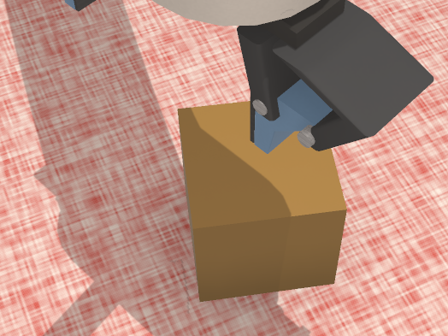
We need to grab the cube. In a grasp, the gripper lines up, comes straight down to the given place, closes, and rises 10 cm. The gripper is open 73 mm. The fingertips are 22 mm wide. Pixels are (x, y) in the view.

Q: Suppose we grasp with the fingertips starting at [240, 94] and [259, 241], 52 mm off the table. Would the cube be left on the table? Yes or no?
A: No
